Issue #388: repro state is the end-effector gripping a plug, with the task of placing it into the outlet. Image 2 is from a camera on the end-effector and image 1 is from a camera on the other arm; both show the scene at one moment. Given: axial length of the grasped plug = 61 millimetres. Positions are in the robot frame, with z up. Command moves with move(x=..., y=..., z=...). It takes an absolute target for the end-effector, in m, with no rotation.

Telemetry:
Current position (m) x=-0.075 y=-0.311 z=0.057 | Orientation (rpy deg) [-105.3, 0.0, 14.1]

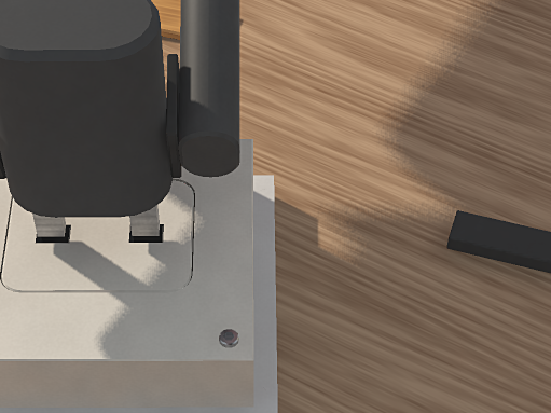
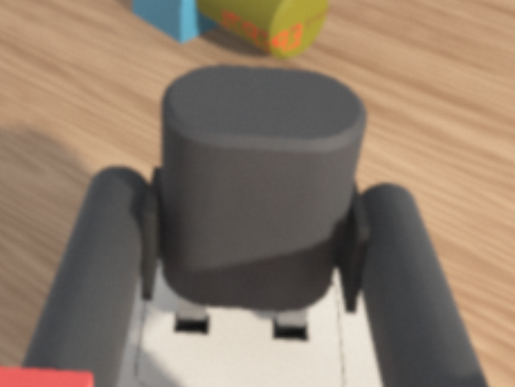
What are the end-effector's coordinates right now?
x=-0.075 y=-0.311 z=0.057

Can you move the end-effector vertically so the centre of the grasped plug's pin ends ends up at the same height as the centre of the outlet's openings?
move(x=-0.075, y=-0.311, z=0.055)
